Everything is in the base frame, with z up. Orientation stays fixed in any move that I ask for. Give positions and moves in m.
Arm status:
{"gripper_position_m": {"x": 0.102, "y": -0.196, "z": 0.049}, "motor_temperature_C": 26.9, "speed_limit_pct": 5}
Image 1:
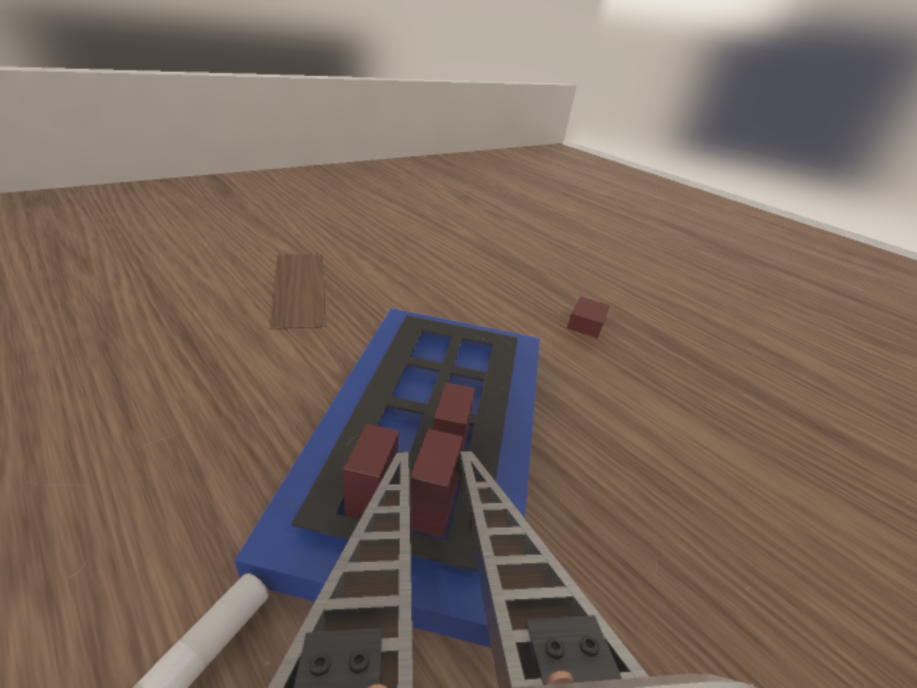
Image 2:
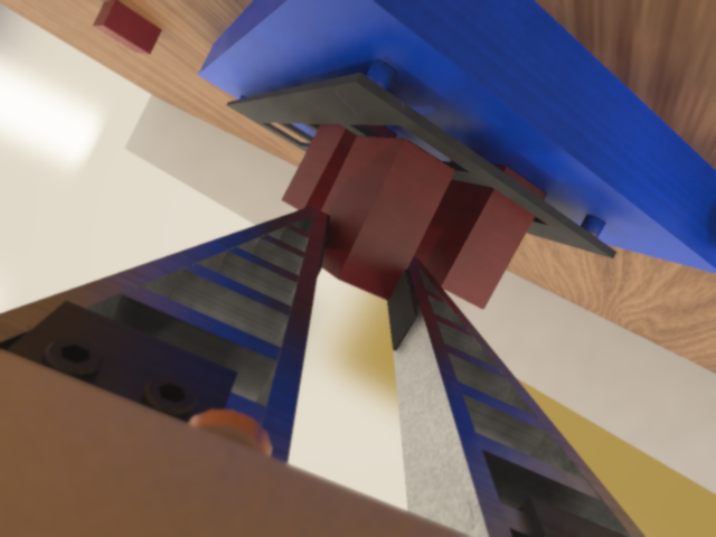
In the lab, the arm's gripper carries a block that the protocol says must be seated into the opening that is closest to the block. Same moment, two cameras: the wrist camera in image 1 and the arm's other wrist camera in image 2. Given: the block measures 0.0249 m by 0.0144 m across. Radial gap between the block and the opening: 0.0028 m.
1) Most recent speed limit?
5%
